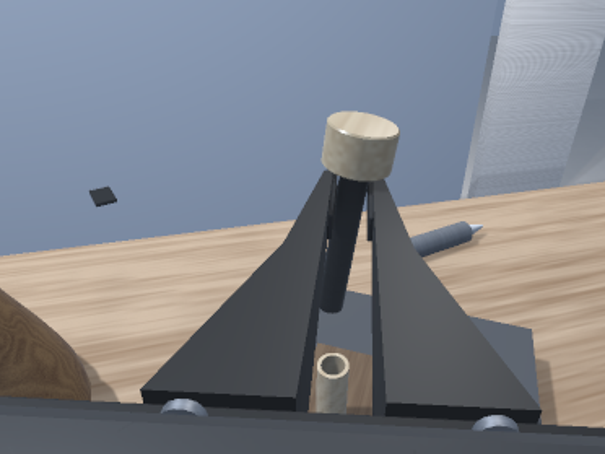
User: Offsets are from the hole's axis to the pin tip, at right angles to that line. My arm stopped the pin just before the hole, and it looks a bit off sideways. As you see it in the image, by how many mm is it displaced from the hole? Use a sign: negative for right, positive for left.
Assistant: +1.6 mm
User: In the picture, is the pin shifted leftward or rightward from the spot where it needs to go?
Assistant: It's shifted leftward.
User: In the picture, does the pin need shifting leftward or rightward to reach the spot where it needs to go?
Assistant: It needs shifting rightward.
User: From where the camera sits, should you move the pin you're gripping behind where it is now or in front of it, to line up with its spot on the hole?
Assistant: Behind
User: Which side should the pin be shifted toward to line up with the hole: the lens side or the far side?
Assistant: the far side
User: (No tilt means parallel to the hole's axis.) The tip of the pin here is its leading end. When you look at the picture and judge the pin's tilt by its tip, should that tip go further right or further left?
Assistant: The tip should go further right.
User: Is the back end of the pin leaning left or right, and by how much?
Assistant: Right, 7°
